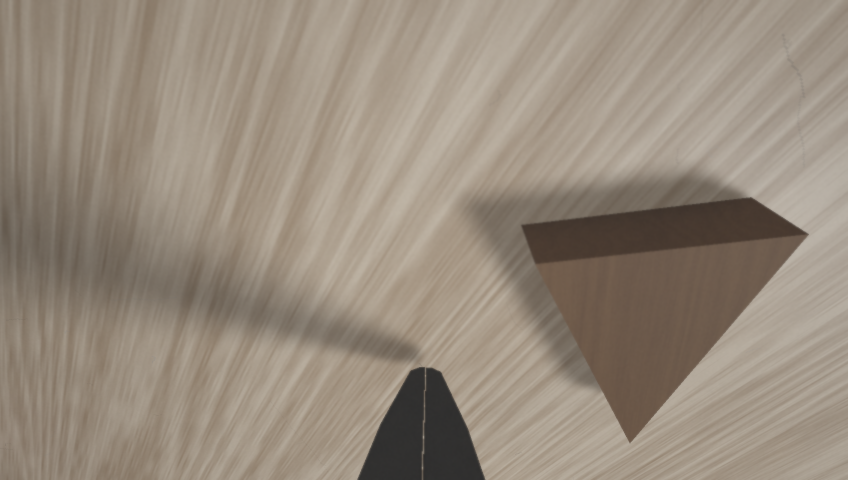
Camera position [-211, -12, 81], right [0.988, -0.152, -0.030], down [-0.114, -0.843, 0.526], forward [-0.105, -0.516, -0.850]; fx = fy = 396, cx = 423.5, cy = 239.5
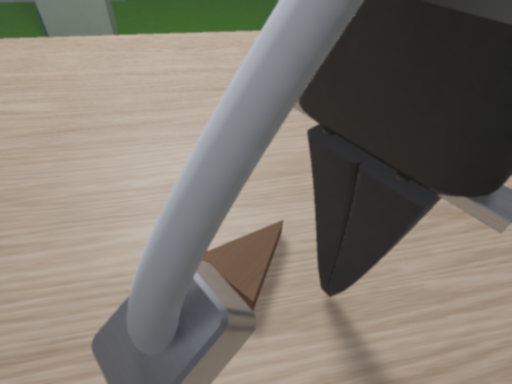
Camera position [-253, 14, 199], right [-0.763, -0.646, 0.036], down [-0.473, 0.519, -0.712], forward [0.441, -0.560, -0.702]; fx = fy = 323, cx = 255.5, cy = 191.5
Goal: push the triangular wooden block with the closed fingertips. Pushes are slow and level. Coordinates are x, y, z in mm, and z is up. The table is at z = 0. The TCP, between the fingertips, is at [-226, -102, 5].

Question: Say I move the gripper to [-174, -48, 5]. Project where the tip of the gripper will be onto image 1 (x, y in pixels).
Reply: [640, 174]

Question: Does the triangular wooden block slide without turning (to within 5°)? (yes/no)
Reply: no
